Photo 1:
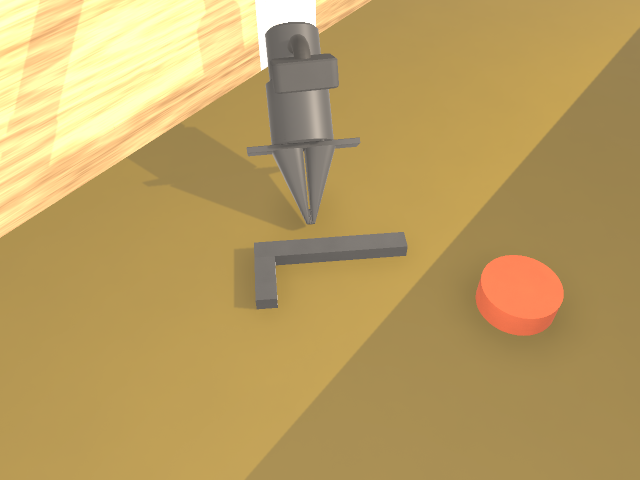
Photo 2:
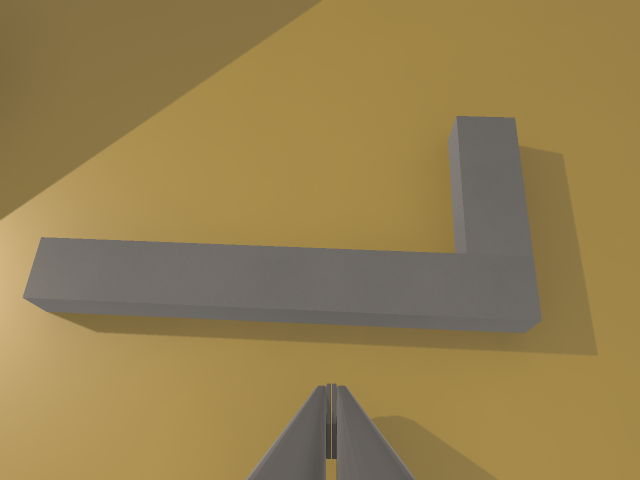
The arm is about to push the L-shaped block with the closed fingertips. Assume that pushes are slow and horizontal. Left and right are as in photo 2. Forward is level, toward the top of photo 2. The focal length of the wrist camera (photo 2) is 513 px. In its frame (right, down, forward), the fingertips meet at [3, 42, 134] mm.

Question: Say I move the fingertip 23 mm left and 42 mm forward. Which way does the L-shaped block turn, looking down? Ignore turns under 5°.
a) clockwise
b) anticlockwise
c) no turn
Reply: a

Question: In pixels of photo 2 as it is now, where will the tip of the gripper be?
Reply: [251, 254]

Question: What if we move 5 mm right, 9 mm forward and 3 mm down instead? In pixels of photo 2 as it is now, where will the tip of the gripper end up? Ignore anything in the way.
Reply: [348, 369]

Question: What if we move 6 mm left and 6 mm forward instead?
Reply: [310, 375]

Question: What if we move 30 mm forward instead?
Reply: [330, 291]
